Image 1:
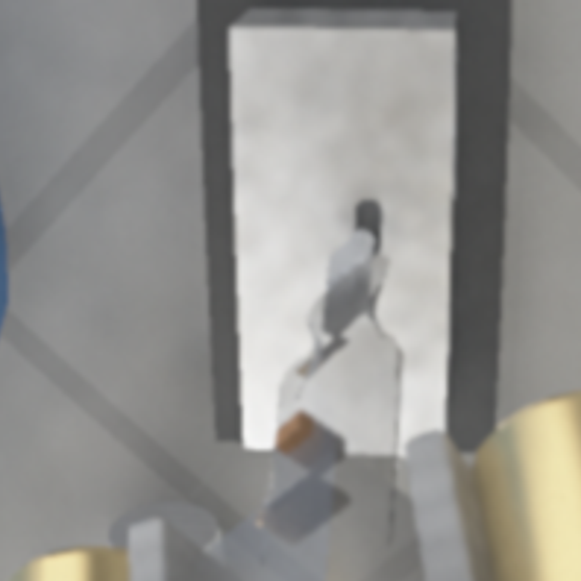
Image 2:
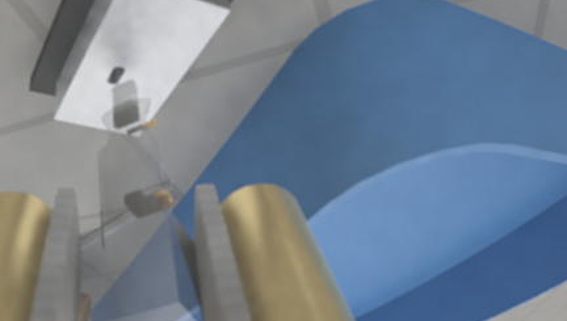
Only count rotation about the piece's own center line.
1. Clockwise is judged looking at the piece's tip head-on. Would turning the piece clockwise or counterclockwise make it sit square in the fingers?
Counterclockwise
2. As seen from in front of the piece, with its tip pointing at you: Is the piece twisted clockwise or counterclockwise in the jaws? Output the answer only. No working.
Clockwise
